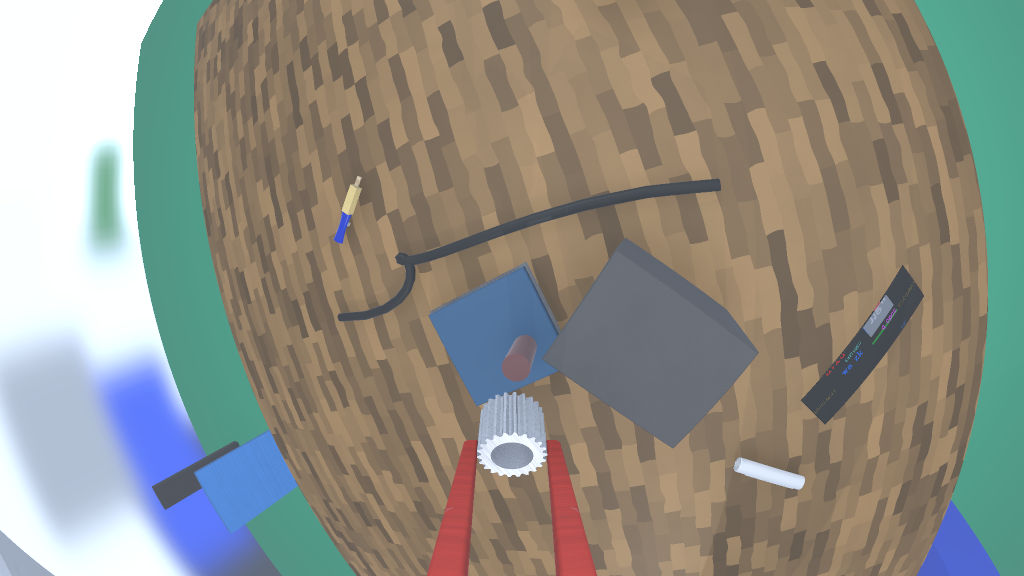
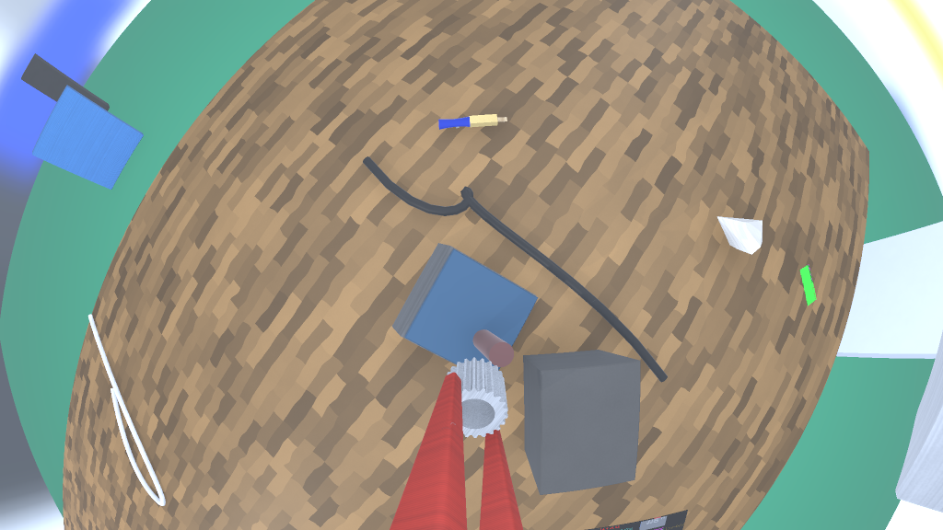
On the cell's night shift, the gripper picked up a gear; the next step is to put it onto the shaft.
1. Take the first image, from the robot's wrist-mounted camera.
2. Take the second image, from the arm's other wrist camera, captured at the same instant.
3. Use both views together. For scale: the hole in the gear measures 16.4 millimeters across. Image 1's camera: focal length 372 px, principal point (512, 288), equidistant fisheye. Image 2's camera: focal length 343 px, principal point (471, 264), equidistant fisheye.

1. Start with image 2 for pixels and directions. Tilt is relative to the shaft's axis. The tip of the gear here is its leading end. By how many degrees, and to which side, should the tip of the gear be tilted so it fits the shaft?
11° to the left
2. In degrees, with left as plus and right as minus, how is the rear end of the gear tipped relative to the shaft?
+11°
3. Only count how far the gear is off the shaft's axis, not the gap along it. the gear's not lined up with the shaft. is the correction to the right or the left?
to the right
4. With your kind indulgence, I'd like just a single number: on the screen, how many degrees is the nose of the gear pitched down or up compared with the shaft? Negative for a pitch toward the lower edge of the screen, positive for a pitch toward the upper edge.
+16°
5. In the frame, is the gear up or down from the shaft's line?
It's down from the line in the frame.
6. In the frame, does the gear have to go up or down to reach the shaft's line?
It has to go up in the frame.
